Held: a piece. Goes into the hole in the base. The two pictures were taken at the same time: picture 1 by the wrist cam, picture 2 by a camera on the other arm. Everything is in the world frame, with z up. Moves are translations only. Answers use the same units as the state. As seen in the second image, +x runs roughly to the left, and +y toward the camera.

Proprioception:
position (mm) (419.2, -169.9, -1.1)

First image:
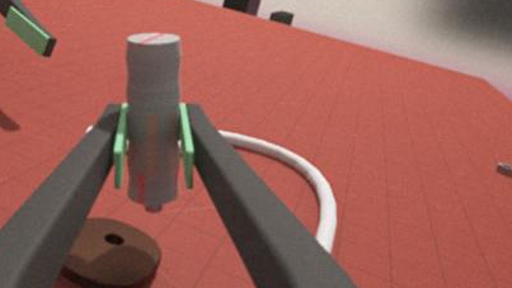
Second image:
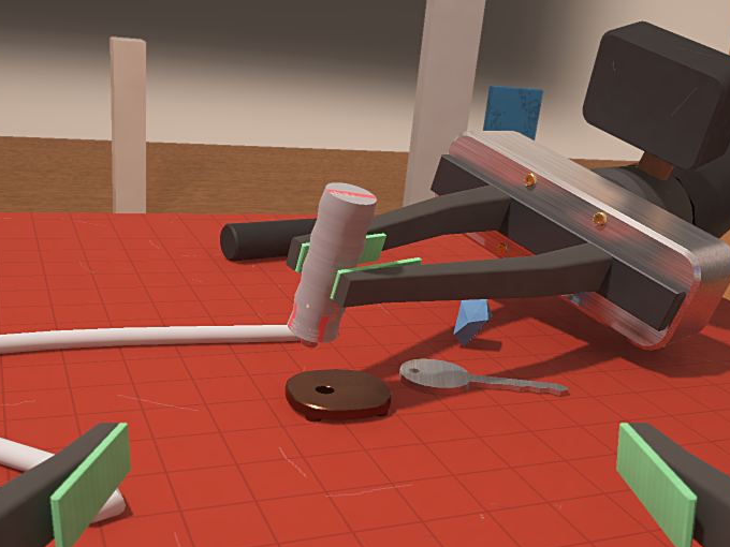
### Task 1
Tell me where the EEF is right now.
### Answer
(419.2, -169.9, -1.1)
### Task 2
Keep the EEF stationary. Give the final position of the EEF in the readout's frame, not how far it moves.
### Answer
(419.2, -169.9, -1.1)
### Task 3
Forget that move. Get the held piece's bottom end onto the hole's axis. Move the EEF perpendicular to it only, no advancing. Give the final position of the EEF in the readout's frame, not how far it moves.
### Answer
(413.1, -163.2, -1.1)
